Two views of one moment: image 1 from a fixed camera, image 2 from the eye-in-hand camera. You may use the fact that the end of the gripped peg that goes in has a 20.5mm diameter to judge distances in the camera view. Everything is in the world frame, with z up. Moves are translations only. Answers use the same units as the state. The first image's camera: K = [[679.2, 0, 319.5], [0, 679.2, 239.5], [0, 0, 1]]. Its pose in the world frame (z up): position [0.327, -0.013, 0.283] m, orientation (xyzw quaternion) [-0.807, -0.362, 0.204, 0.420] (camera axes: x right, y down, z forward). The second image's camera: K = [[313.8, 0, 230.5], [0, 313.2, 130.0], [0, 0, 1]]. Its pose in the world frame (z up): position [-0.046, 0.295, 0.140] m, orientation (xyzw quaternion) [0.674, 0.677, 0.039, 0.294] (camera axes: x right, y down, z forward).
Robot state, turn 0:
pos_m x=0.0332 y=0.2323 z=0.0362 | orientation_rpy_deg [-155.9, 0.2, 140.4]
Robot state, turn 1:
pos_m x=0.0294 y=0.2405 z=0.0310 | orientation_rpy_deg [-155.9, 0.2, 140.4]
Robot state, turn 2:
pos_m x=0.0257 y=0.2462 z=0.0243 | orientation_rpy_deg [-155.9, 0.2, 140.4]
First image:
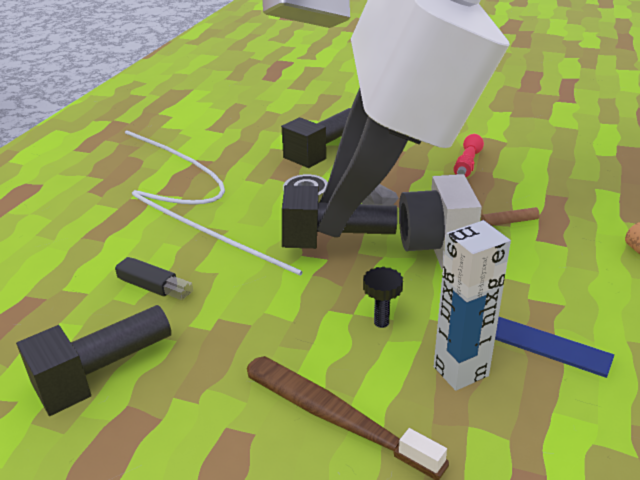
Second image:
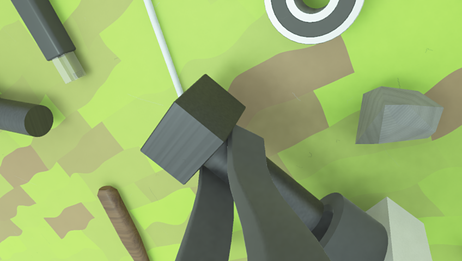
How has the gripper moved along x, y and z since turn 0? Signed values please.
x=-0.0075 y=0.0139 z=-0.0119
